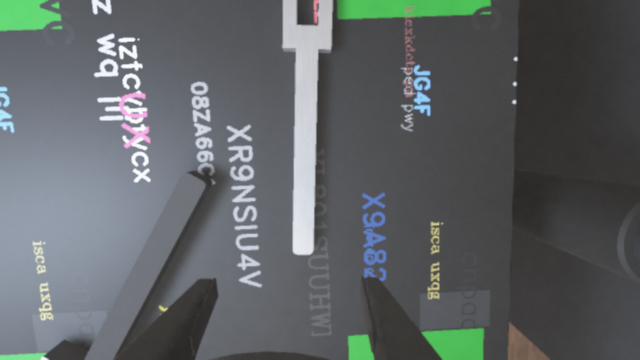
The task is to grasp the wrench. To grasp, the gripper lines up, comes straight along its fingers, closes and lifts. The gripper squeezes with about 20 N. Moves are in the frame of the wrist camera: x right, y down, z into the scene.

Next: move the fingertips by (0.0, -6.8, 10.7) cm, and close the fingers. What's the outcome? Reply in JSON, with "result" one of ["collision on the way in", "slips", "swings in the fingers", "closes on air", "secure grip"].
{"result": "closes on air"}

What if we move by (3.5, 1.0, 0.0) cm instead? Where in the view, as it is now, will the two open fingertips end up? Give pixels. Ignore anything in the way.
(294, 308) and (436, 306)

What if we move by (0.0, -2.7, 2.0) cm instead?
(229, 221) and (355, 221)

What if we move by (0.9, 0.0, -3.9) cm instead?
(207, 327) and (403, 324)
